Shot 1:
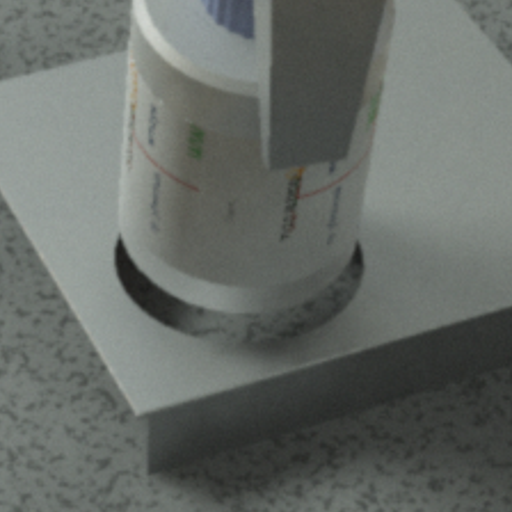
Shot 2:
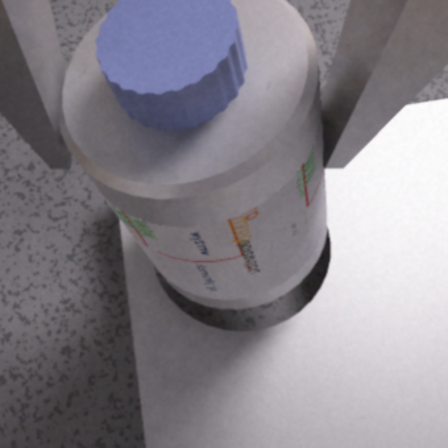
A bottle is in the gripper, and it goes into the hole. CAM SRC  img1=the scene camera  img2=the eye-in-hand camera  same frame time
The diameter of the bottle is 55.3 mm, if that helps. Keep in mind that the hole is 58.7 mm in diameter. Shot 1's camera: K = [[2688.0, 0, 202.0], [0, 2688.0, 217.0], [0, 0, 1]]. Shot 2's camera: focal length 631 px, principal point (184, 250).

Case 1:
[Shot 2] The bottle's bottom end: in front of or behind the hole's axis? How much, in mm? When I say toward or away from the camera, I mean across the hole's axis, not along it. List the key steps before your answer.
Shot 2: lower end at (236, 225), hole at (240, 244)
Shot 1: lower end at (237, 224), hole at (239, 258)
Let g be the gap along the axis, d the offset away from shot 2's camera, and s the offset to the right in shot 2
s ≈ -1.4 mm
In shot 2 it looks 5.6 mm out along the axis: 0.39 g + 0.92 d + 0.01 s = 5.6
In shot 1 it looks 7.8 mm out along the axis: 0.75 g - 0.17 d + 0.64 s = 7.8
Solving: g = 11.8 mm, d = 1.1 mm
So: behind, 1.1 mm
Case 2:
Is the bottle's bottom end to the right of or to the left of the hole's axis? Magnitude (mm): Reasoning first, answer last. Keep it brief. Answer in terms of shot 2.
Lower end at (236, 225), hole at (240, 244)
Gap along the axis ≈ 11.8 mm
Pushed straight in, it lands at (236, 240)
Its miss has a component of 4.3 px to the left
Scale that way ≈ 3.07 px/mm
Offset = 4.3 / 3.07 = 1.4 mm
So: left, 1.4 mm
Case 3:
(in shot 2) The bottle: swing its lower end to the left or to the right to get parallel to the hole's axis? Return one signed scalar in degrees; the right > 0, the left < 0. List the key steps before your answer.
Lower end at (236, 225)
50 mm back along its center line: (204, 139)
If it were straight, that would be at (239, 137)
The difference has a component of 34.7 px to the left
At about 4.2 px/mm, that's 34.7 / 4.2 = 8.3 mm
Its back end leans asin(8.3 / 50) = 10° that way, so its lower end points to the right
So: -10
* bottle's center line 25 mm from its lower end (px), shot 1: (246, 152)
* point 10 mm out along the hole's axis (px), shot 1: (240, 225)
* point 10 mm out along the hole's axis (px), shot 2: (241, 231)
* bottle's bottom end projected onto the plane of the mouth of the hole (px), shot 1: (235, 262)
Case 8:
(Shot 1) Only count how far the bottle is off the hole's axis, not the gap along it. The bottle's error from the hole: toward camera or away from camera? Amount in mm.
Toward camera, 1.6 mm.
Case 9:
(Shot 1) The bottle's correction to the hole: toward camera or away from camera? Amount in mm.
Away from camera, 1.6 mm.
